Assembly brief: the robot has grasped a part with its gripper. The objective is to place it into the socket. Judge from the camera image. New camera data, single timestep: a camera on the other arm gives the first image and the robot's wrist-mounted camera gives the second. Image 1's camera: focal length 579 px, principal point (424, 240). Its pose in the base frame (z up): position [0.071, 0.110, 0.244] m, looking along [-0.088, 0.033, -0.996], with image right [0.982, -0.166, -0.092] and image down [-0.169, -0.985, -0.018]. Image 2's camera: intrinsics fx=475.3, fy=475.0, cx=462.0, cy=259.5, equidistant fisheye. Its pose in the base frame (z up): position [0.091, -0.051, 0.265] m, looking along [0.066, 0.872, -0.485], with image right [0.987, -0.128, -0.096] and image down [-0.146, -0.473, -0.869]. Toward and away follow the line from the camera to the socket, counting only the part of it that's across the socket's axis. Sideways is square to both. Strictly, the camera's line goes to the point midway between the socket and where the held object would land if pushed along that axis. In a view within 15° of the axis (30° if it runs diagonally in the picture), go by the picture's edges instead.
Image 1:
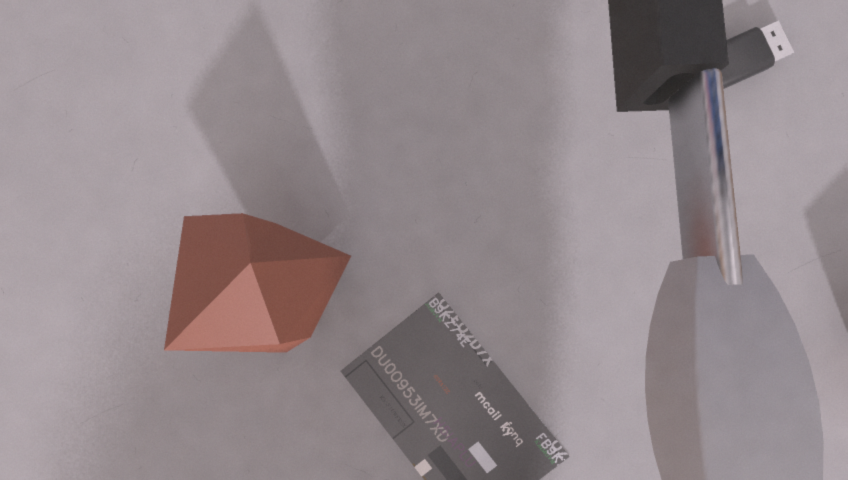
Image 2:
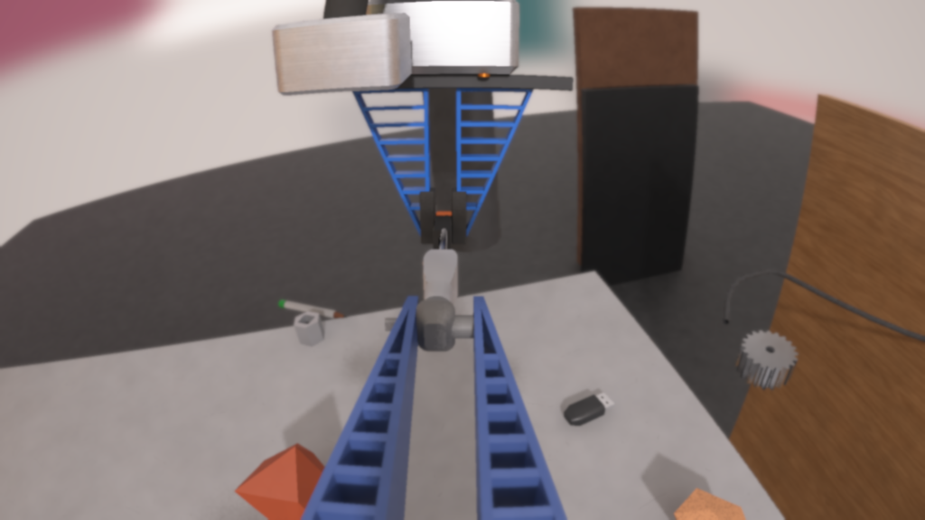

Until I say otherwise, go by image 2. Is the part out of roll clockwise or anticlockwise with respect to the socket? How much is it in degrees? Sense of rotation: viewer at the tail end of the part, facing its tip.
0.0°

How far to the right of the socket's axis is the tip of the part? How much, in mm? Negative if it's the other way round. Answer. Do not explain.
0.6

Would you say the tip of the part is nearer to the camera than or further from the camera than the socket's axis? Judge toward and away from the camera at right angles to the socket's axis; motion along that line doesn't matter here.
nearer
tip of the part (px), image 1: (693, 85)
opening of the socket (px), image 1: (667, 90)
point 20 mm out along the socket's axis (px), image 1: (682, 258)
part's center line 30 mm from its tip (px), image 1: (719, 360)
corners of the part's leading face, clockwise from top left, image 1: (666, 100), (702, 69), (723, 68), (684, 99)
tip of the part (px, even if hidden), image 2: (444, 239)
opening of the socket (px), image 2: (442, 247)
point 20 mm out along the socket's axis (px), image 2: (439, 267)
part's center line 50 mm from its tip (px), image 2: (438, 296)
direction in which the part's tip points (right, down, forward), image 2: [0.00, -0.40, 0.92]
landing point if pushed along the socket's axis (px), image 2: (444, 238)
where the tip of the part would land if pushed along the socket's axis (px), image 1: (692, 75)
